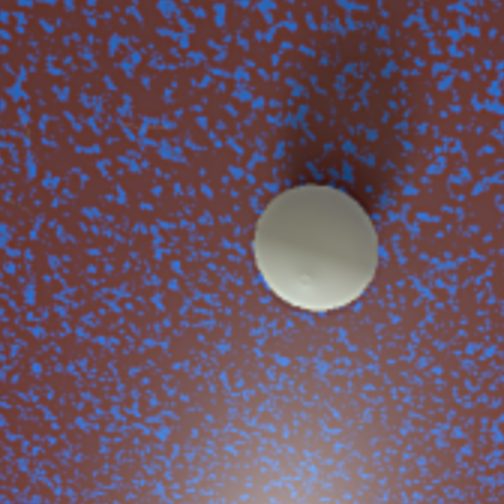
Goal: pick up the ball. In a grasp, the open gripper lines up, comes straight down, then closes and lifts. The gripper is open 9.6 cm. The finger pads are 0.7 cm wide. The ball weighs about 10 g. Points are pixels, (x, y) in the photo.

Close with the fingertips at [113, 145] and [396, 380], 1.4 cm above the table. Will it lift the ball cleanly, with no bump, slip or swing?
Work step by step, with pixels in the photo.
Way in: clear.
The fingers overlap it by 1.0 cm from their tips.
They meet a corner or a slope.
That's too steep for friction to hold.
Answer: No
